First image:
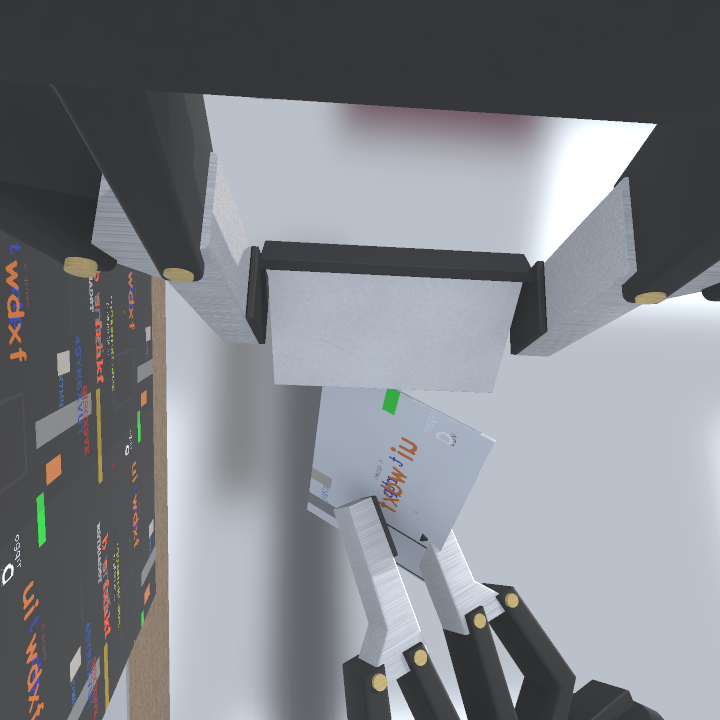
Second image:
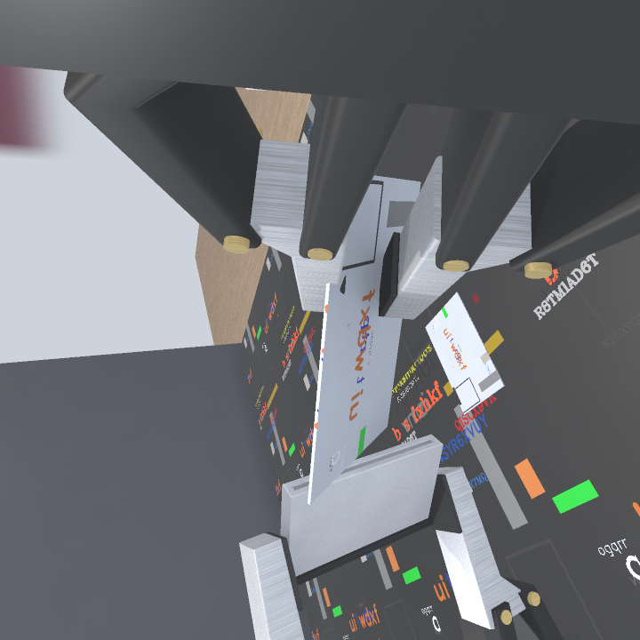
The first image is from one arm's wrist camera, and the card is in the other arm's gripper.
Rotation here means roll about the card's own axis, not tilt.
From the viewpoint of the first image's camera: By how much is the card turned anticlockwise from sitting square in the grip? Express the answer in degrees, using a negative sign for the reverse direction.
29.6

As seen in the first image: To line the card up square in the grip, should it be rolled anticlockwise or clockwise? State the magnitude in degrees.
clockwise, 29.6°

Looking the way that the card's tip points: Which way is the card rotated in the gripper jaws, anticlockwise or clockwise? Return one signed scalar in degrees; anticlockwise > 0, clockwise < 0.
-29.6

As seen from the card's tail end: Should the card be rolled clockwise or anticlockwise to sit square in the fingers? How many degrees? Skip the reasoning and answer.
anticlockwise, 29.6°

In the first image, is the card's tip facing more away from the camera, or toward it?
toward
